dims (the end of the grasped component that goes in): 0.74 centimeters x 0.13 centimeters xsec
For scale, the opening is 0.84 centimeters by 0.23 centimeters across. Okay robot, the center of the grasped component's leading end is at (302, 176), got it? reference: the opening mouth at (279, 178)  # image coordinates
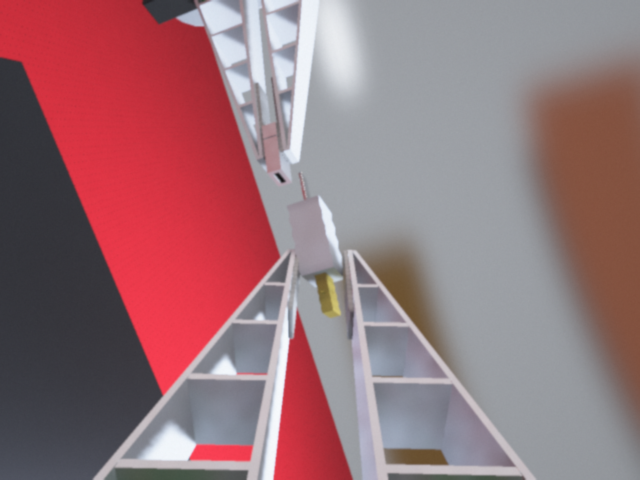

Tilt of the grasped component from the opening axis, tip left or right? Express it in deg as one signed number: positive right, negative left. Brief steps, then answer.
Tip at (302, 176)
50 mm back along its center line: (327, 292)
If it were straight, that would be at (319, 294)
The difference has a component of 7.3 px right
At about 2.76 px/mm, that's 7.3 / 2.76 = 2.6 mm
Its back end leans asin(2.6 / 50) = 3° that way, so its tip points left
So: -3

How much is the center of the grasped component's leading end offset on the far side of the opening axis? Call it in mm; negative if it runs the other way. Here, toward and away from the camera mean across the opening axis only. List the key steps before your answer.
Tip at (302, 176), opening at (279, 178)
Gap along the axis ≈ 4.5 mm
Pushed straight in, it lands at (301, 167)
Its miss has a component of 8.2 px towards the camera
Scale that way ≈ 1.29 px/mm
Offset = 8.2 / 1.29 = 6.4 mm
So: -6.4

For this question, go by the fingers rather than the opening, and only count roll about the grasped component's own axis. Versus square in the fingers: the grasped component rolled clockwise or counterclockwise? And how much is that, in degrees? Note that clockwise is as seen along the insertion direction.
counterclockwise, 18 degrees

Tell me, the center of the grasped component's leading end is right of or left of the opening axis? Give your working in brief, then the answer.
Tip at (302, 176), opening at (279, 178)
Gap along the axis ≈ 4.5 mm
Pushed straight in, it lands at (301, 167)
Its miss has a component of 22.7 px right
Scale that way ≈ 2.4 px/mm
Offset = 22.7 / 2.4 = 9.5 mm
So: right
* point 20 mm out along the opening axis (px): (285, 220)
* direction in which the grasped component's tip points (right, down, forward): [-0.19, -0.90, 0.40]
